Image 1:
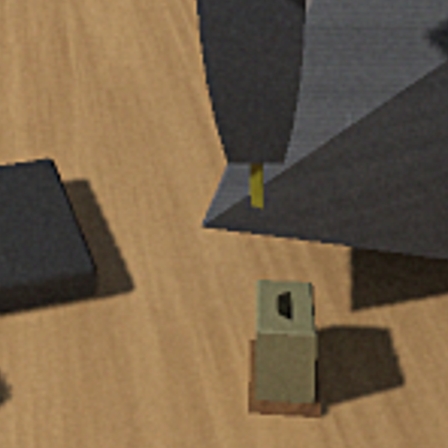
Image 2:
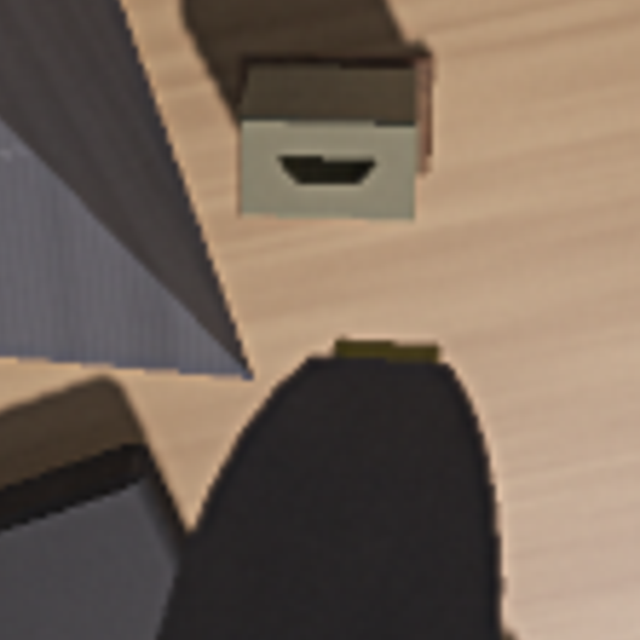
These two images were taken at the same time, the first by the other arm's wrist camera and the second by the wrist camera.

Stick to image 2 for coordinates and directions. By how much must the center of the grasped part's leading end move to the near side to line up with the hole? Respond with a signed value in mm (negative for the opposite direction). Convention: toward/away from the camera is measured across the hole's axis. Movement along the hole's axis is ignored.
4.5

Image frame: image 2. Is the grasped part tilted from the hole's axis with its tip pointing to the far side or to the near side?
Near side

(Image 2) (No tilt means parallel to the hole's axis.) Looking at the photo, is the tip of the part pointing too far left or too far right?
It's pointing too far right.

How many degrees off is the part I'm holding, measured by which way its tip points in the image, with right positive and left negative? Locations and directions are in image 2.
3°
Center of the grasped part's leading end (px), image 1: [257, 198]
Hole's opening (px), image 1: [285, 304]
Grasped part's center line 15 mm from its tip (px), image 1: [254, 105]
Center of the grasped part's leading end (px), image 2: [387, 352]
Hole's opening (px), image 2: [327, 170]
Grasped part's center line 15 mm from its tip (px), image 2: [369, 473]
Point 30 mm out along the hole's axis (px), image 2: [305, 342]
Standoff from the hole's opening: 22.3 mm
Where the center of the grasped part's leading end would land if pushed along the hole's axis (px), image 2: [391, 224]
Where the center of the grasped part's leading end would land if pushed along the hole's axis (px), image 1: [255, 323]
